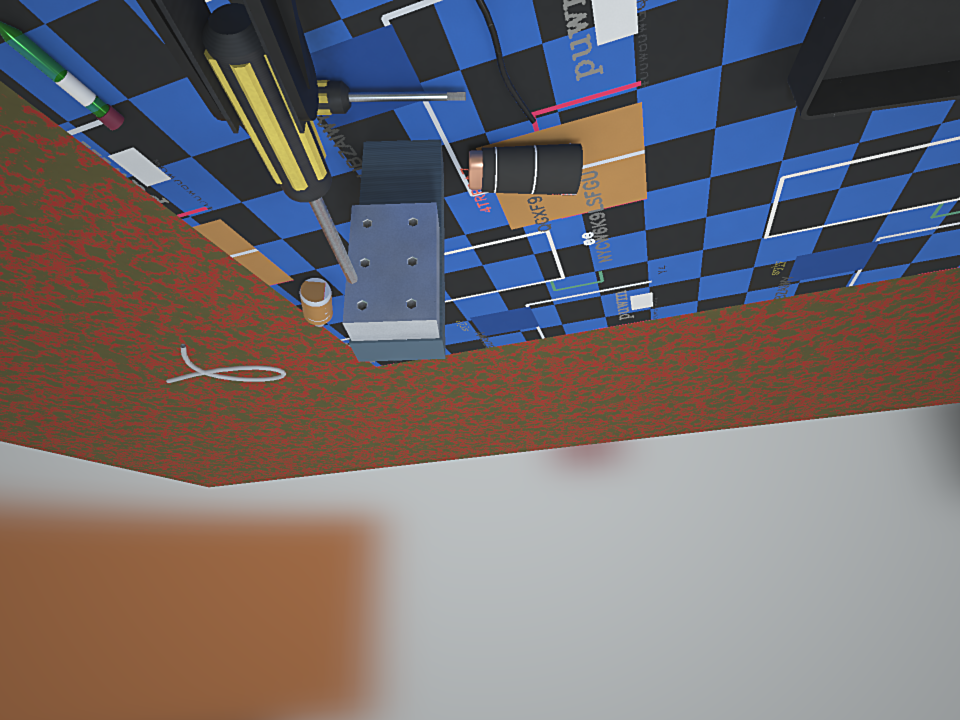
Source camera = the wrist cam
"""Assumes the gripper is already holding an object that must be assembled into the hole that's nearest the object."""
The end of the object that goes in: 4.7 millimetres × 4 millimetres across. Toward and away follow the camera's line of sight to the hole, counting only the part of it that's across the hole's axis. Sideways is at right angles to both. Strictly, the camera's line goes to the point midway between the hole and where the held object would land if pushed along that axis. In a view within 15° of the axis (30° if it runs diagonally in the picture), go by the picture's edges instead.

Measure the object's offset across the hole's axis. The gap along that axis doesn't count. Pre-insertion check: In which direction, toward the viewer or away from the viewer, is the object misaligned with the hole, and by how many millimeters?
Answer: Toward the viewer, 1.0 mm
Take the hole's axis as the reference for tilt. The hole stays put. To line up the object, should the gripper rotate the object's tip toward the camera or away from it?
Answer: Rotate the tip 3.9° toward the camera.
